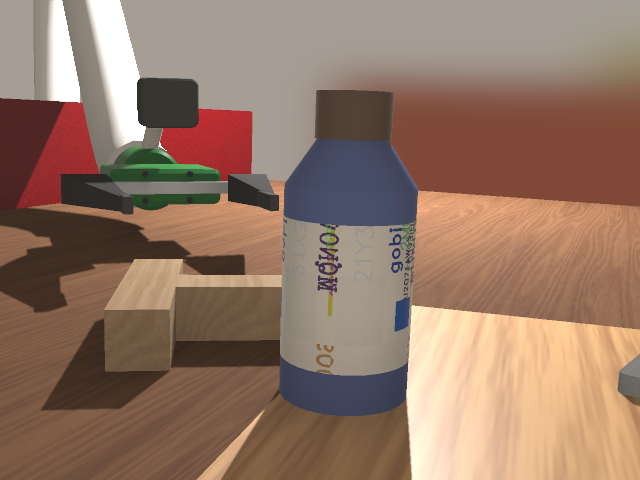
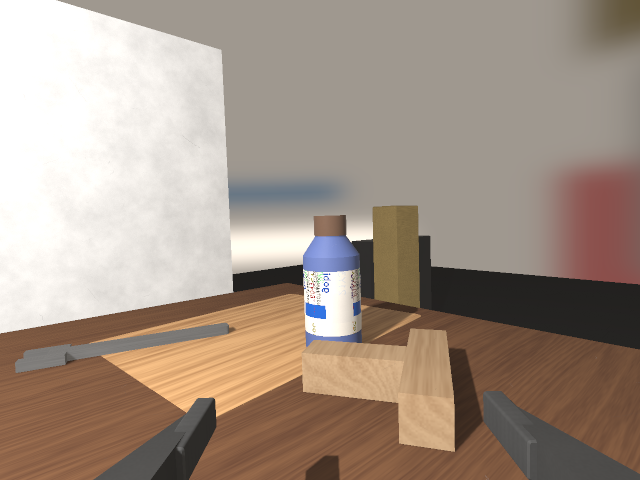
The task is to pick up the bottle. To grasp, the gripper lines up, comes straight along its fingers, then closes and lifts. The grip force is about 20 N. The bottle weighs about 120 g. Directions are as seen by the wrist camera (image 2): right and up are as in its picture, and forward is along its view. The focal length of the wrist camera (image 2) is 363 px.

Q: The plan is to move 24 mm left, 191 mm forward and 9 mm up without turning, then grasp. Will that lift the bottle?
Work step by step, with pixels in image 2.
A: Open fingertips: (252, 295) and (354, 292)
Their height above the table: 47 mm
Way in: a finger hits the bottle at (355, 289).
Answer: No.

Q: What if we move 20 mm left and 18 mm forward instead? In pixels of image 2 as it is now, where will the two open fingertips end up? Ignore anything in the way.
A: (177, 390) and (408, 384)
